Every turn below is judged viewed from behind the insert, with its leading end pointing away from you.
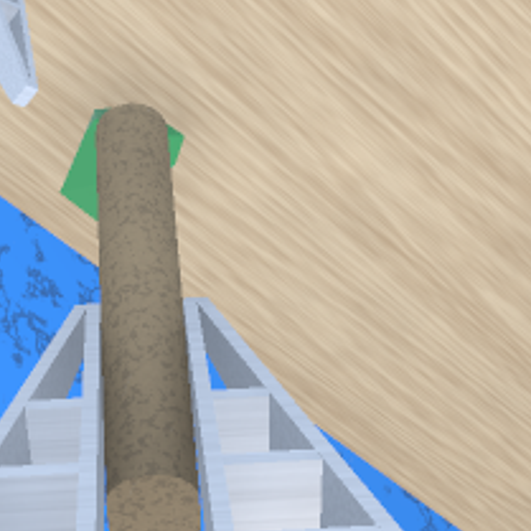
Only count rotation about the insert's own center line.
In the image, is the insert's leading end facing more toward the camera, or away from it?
Away
